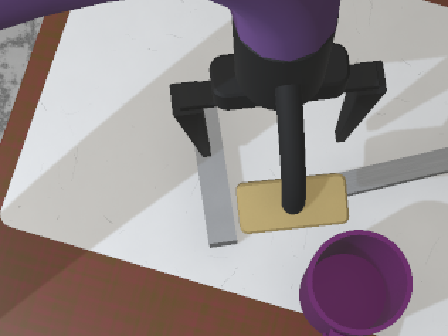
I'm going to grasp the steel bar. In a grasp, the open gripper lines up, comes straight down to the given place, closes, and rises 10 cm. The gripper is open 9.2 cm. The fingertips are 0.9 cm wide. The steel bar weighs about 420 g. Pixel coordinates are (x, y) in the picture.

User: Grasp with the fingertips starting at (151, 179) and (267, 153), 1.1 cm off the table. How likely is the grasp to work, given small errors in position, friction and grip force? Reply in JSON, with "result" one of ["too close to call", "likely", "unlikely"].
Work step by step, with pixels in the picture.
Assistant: Way in: clear.
The fingers overlap it by 0.9 cm from their tips.
Width at the pads: 2.2 cm
Once gripped, the pads press on it head-on.
Weight: about 420 g
Center of mass: (211, 164), 0.2 cm horizontally from the middle of where it's gripped
The pads can hold that.
Answer: {"result": "likely"}
